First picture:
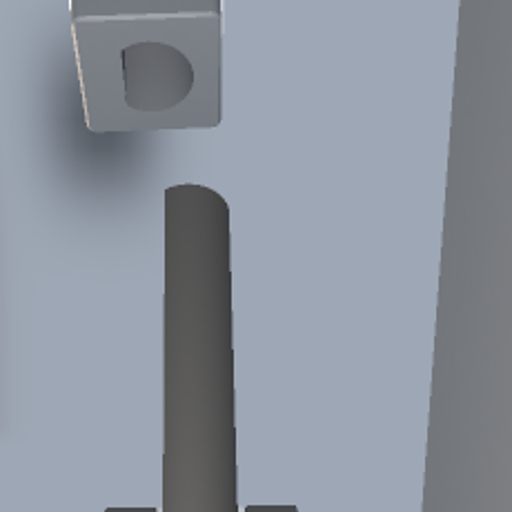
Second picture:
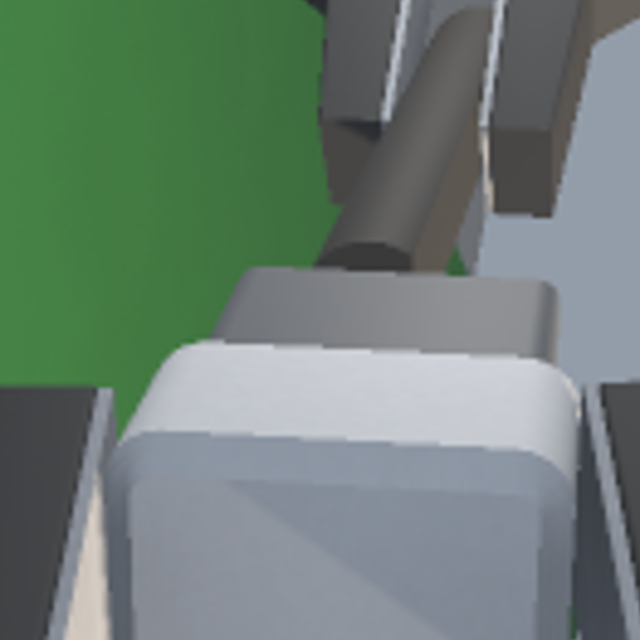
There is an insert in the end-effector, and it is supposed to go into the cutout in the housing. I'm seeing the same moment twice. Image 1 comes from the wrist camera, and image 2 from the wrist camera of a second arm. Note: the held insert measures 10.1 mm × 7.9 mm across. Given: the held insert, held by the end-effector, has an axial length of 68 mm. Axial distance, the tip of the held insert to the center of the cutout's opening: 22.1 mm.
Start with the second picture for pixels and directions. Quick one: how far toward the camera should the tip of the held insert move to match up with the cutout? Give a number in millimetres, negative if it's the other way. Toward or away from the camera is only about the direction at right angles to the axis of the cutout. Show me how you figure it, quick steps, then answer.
The second picture: tip at (371, 308), cutout at (396, 419)
The first picture: tip at (189, 213), cutout at (150, 77)
Let g be the gap along the axis, d the offset away from the second picture's camera, and s the offset to the right in the second picture
s ≈ -3.6 mm
In the second picture it looks 7.1 mm out along the axis: 0.39 g - 0.92 d - 0.03 s = 7.1
In the first picture it looks 15.5 mm out along the axis: 0.68 g + 0.71 d + 0.2 s = 15.5
Solving: g = 22.0 mm, d = 1.7 mm
Final answer: 1.7
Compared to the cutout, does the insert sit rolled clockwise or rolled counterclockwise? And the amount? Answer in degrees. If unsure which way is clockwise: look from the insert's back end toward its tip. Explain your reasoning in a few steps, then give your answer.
Across its tip, its midline runs from (315, 305) to (427, 312)
Matched to the cutout, that would run from (315, 305) to (427, 312)
So it's rolled about 0°
Final answer: 0°
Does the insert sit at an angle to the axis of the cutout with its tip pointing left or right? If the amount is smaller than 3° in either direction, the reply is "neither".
neither
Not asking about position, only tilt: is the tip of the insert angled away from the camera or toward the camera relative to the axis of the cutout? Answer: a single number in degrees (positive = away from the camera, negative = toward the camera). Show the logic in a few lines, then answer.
Tip at (371, 308)
50 mm back along its center line: (457, 108)
If it were straight, that would be at (430, 129)
The difference has a component of 27.4 px toward the camera
At about 10.66 px/mm, that's 27.4 / 10.66 = 2.6 mm
Its back end leans asin(2.6 / 50) = 3° that way, so its tip points away from the camera
Final answer: 3
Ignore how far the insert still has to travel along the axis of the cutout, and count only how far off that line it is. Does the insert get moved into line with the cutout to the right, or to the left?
right
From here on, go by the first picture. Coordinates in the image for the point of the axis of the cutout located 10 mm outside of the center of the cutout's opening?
(153, 135)
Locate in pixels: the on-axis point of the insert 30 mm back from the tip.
(190, 418)
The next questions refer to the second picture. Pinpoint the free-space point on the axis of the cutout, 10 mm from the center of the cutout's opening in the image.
(411, 361)
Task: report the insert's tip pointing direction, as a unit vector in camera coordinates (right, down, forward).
[-0.13, 0.41, -0.90]
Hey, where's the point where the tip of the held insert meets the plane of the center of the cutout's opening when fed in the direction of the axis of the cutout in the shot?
(331, 429)
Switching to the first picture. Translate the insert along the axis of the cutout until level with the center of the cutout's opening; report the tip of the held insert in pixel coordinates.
(180, 81)
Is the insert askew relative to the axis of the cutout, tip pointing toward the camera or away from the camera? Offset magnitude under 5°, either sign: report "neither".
neither
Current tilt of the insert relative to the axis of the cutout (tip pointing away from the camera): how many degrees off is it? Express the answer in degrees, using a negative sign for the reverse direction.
2
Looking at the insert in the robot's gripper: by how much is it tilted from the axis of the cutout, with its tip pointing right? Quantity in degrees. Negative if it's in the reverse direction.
3
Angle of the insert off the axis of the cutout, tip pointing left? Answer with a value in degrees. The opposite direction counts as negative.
-3
